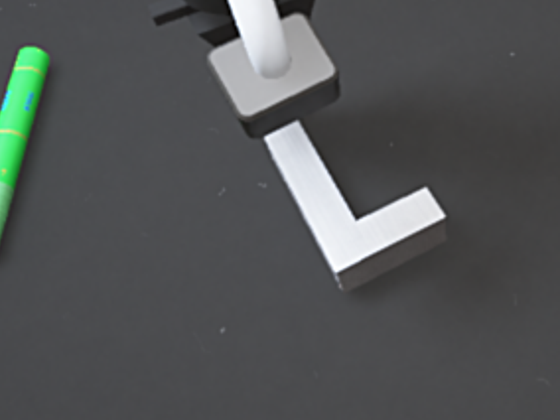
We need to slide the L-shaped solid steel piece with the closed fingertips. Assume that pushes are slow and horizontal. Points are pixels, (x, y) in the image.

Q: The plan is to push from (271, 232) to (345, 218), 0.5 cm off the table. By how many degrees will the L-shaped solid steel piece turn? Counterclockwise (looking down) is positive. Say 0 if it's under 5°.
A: 0
